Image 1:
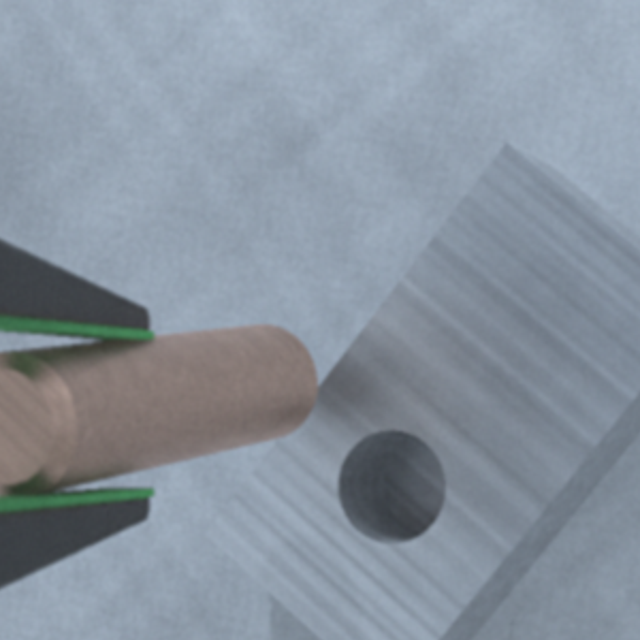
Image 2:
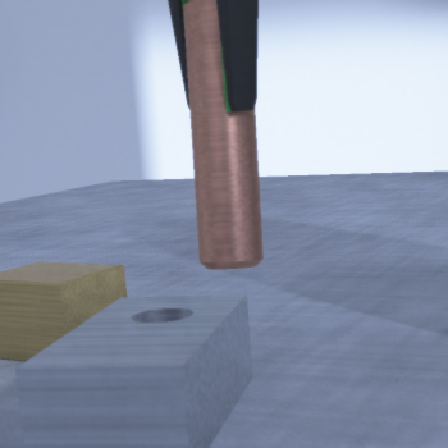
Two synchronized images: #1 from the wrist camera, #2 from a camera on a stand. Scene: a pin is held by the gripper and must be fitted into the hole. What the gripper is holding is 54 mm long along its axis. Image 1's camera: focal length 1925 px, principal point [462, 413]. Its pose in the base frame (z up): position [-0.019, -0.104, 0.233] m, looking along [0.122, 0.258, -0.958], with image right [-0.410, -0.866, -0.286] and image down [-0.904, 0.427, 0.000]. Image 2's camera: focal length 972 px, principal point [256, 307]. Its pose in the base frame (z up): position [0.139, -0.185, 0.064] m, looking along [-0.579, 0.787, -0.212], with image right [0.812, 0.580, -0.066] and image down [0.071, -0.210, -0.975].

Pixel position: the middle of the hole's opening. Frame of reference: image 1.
[391, 487]

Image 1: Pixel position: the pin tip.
[270, 381]

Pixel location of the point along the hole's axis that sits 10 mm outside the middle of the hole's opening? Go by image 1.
[362, 490]

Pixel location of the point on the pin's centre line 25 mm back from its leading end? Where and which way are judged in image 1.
[162, 399]

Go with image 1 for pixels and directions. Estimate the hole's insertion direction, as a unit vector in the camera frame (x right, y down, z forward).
[0.29, 0.00, 0.96]

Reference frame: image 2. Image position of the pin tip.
[231, 267]

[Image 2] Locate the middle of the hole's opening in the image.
[162, 315]

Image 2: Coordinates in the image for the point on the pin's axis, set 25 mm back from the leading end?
[224, 142]

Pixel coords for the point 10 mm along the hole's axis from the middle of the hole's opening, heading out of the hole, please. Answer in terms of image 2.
[158, 268]

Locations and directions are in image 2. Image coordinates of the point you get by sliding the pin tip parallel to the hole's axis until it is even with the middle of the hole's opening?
[235, 316]

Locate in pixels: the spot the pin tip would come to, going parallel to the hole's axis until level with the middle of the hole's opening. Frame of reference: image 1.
[303, 382]

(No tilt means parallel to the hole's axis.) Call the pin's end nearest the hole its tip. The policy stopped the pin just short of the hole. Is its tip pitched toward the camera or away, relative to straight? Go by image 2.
Its tip is pitched toward the camera.

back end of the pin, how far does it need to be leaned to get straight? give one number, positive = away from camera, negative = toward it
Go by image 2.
-6.1°

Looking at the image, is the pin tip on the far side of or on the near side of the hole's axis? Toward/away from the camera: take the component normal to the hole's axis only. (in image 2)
near side

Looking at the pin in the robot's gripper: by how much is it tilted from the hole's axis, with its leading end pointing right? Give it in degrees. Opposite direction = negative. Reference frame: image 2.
-1.0
